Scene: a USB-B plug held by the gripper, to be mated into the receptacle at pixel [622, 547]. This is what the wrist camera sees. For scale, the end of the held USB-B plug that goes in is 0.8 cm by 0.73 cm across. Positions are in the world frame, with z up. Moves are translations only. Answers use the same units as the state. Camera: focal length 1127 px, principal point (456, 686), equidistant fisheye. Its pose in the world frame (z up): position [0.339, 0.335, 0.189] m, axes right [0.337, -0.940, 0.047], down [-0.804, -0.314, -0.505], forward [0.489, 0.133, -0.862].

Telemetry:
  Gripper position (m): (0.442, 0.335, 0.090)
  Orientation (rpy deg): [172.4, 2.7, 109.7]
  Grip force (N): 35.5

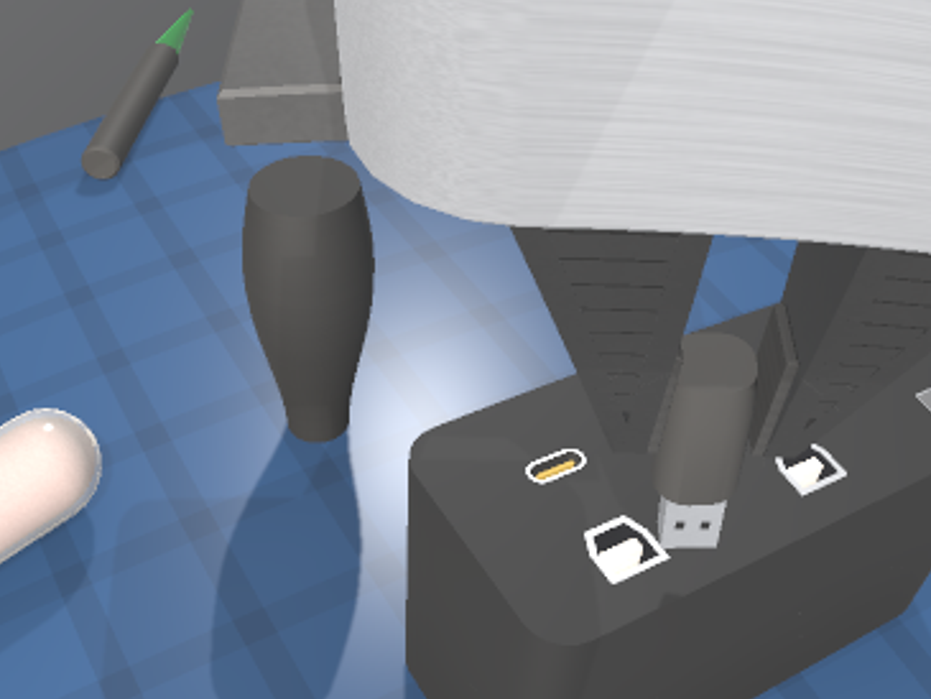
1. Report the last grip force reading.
35.5 N
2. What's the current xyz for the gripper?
(0.442, 0.335, 0.090)
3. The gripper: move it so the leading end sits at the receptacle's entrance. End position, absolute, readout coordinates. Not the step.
(0.441, 0.343, 0.082)
